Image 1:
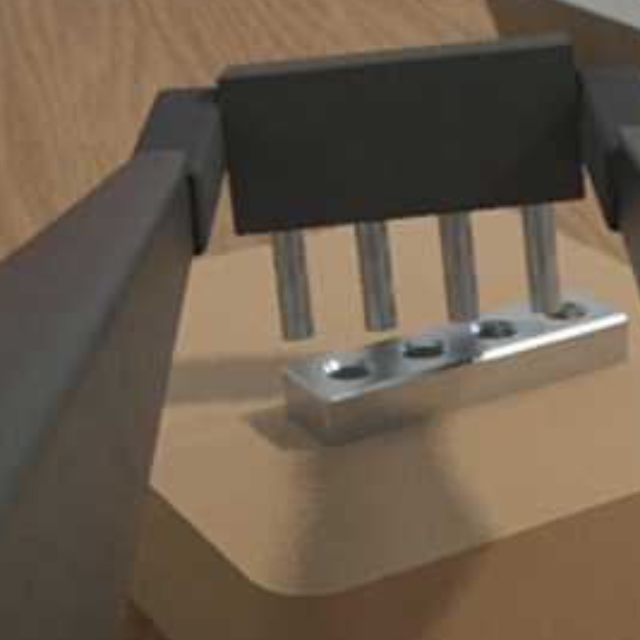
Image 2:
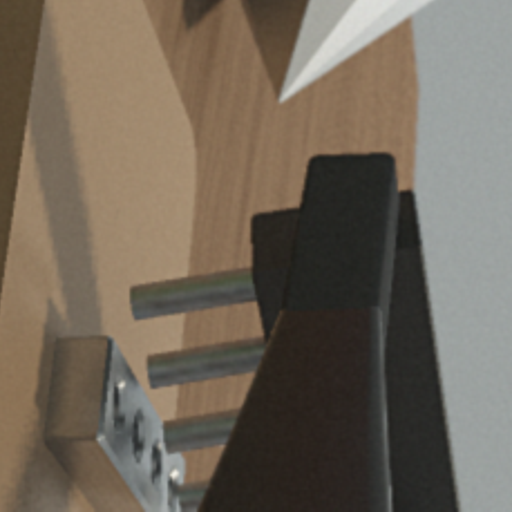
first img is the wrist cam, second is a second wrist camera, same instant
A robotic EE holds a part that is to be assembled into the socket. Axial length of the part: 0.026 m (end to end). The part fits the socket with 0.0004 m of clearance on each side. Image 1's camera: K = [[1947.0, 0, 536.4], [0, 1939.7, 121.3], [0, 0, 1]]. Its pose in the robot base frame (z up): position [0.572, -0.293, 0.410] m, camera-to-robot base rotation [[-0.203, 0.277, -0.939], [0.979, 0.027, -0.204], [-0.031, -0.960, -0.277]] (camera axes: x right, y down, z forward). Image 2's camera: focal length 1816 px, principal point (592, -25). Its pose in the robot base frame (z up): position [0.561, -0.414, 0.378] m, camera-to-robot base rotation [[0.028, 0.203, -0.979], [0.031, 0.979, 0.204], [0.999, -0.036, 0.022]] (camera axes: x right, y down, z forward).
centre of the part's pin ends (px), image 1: (423, 323)
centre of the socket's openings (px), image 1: (459, 339)
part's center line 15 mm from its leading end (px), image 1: (407, 171)
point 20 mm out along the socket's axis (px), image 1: (450, 140)
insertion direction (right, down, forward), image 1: [0.03, 0.96, 0.28]
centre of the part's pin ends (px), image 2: (157, 405)
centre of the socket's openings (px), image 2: (147, 450)
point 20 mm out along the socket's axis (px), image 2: (363, 441)
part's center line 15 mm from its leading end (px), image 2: (318, 378)
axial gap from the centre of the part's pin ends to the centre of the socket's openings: 1.0 mm
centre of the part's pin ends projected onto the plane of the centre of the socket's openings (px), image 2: (147, 405)
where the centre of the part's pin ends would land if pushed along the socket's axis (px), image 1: (423, 332)
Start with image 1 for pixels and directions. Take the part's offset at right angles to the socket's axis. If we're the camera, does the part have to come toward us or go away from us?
toward us
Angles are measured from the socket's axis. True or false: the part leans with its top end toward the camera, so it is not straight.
False
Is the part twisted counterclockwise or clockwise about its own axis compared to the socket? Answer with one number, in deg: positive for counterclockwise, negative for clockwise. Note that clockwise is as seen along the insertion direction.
-29
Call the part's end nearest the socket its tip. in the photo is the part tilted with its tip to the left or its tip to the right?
right
